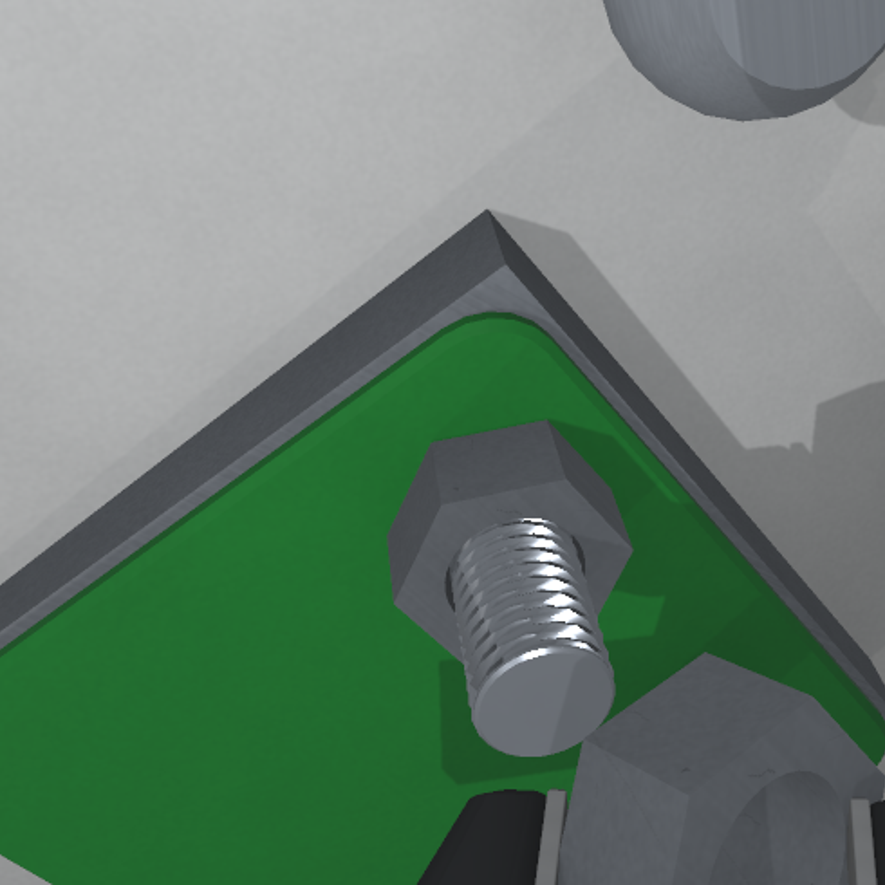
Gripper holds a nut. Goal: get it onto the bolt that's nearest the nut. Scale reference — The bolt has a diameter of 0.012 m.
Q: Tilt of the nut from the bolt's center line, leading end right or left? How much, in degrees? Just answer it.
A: 31° left

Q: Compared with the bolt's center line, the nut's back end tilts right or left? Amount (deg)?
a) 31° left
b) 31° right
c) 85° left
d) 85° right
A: b

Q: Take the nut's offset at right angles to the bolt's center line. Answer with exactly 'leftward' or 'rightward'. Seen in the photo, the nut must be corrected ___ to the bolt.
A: leftward

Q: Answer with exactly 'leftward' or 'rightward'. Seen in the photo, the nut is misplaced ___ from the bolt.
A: rightward

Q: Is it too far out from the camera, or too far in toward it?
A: Too far in toward the camera, 4.2 mm.

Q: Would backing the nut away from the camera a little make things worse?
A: No

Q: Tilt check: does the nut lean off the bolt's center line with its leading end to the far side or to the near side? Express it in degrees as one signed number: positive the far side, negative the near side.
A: 13

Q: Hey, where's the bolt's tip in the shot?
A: (546, 705)

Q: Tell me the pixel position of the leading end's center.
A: (669, 815)

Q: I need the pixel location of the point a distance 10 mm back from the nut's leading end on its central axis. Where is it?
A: (776, 875)

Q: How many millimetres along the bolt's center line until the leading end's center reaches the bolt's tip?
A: 17.1 mm

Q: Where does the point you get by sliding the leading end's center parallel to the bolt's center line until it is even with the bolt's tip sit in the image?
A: (614, 642)

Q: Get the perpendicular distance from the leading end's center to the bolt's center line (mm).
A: 7.8
